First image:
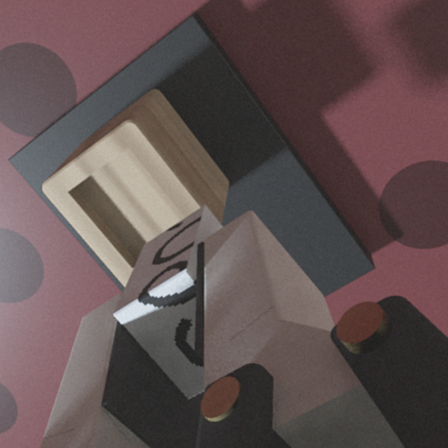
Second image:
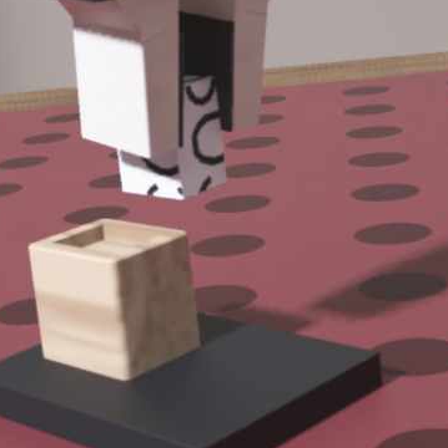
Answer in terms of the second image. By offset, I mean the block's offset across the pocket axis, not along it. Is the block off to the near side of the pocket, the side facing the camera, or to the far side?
near

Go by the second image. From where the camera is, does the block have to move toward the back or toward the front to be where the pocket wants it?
back

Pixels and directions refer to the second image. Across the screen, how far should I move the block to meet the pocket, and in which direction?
15.5 mm to the left
